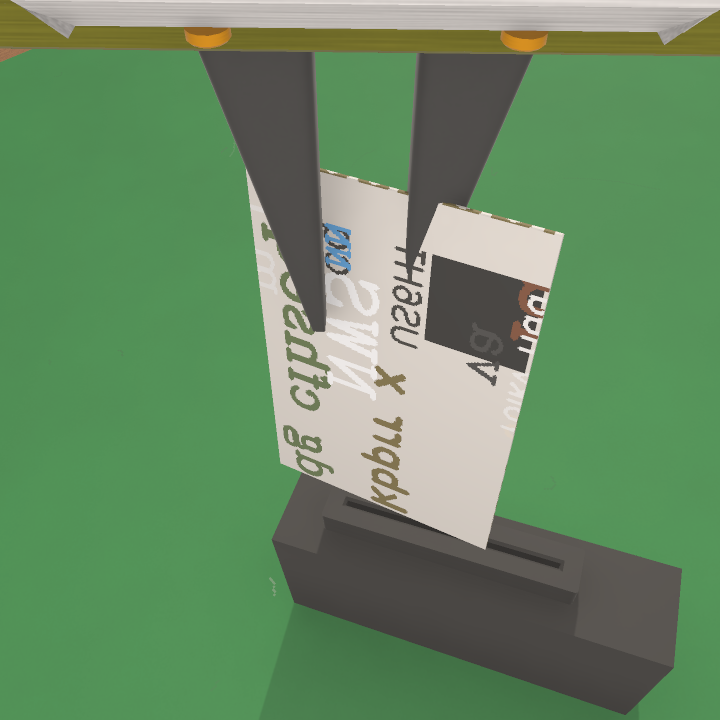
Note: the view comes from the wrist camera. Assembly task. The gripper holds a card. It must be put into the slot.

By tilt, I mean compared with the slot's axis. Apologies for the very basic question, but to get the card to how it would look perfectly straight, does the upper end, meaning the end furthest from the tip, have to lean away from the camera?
No

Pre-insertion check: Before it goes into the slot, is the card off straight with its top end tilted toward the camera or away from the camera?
Its top end is tilted 7.0° away from the camera.

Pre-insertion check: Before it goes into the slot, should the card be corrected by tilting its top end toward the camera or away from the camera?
Its top end should be tilted 7.0° toward the camera.

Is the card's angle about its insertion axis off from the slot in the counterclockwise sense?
No.

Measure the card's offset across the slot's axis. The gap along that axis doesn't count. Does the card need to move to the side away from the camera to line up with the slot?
No

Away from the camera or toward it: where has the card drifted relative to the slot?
Away from it

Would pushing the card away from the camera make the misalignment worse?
Yes

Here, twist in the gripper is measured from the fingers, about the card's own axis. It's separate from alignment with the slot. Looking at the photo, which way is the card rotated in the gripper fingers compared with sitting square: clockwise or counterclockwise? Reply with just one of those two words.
clockwise

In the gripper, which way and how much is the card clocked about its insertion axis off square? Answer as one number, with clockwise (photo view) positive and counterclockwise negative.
25.9°

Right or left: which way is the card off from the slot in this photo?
It's off to the left.

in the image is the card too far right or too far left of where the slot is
too far left

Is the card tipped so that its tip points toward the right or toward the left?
Its tip points toward the left.

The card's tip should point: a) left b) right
b

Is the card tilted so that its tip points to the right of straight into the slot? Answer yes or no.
no
